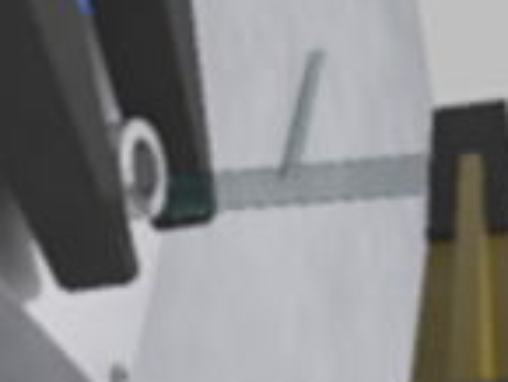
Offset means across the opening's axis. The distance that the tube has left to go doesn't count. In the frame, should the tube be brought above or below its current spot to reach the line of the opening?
Above
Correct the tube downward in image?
No
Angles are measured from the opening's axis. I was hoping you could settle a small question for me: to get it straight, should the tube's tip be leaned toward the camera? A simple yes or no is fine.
Yes
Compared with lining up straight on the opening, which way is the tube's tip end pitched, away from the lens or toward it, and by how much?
Away from the lens, 4°
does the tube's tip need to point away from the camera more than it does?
no
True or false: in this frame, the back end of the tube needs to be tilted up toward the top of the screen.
True
